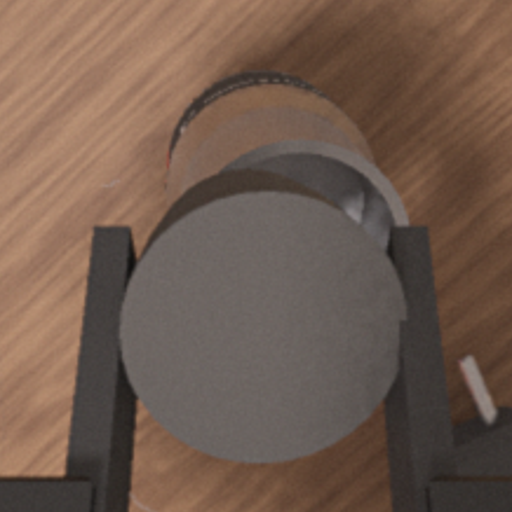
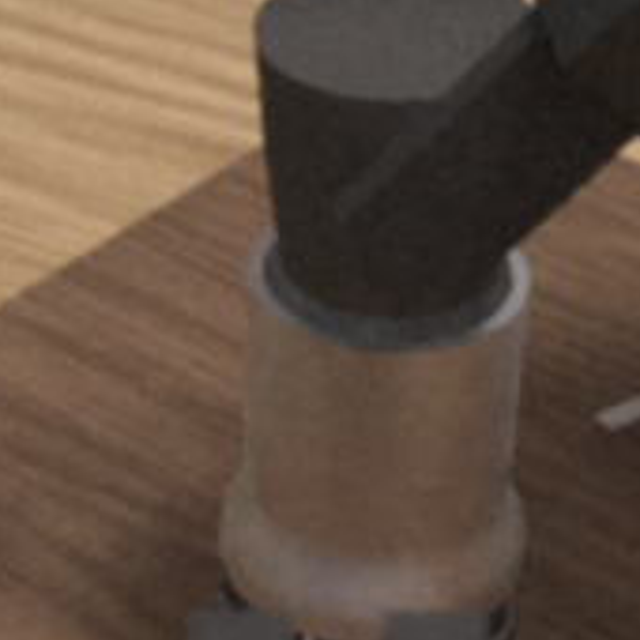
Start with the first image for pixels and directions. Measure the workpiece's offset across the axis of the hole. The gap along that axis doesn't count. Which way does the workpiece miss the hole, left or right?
left

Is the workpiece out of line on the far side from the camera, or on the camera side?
On the camera side, 3.8 mm.

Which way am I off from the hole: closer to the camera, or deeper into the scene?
Closer to the camera.

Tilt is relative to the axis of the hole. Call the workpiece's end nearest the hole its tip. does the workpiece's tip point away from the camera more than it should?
yes
